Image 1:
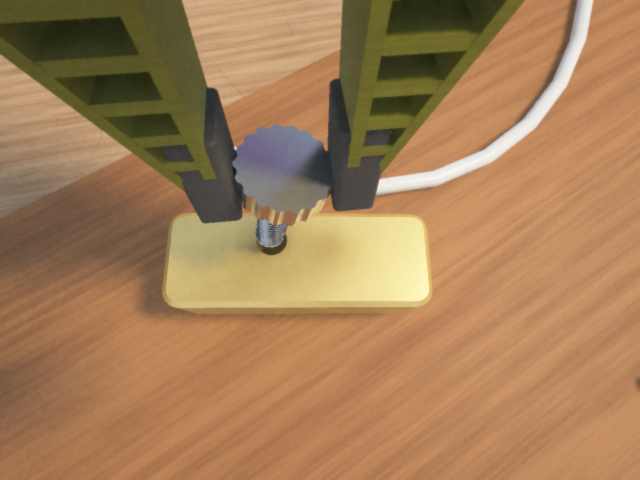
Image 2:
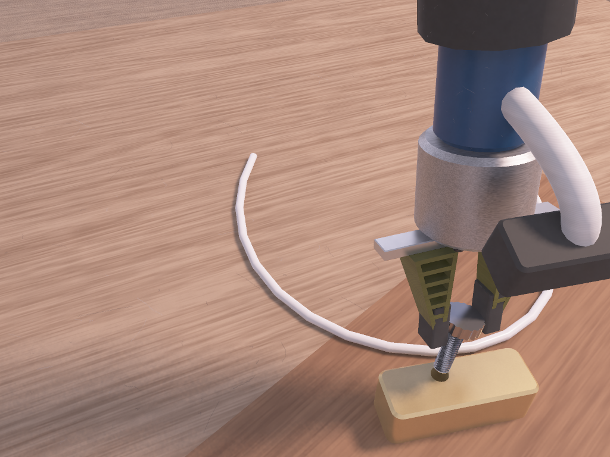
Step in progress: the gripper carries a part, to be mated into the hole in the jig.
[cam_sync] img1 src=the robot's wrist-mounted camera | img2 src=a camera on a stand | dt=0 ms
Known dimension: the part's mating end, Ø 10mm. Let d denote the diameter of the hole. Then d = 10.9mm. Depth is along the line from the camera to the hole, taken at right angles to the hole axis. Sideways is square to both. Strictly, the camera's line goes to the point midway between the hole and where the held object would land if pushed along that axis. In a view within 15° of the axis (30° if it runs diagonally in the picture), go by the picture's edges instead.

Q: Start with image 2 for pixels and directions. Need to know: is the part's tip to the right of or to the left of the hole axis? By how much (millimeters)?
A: Left, 0.3 mm

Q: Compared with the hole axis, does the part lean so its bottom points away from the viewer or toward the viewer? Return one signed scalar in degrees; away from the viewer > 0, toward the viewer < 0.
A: -11

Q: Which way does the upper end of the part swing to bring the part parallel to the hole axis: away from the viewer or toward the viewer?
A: Toward

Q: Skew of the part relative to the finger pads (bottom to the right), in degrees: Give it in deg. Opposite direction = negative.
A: -11

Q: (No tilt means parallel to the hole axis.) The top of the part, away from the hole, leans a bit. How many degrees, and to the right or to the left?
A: 5° to the right

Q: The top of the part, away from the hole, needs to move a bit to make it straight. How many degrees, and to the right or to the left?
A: 5° to the left
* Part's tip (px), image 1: (269, 234)
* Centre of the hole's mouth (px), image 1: (271, 240)
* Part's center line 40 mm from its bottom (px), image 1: (284, 170)
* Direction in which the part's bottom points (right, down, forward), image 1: [-0.21, 0.36, 0.91]
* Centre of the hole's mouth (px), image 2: (439, 374)
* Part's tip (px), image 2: (441, 367)
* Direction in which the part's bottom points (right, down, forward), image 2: [-0.18, 0.82, 0.54]
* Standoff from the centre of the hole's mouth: 6.0 mm
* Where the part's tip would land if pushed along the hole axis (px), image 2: (439, 373)
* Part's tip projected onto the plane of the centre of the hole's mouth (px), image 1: (271, 238)
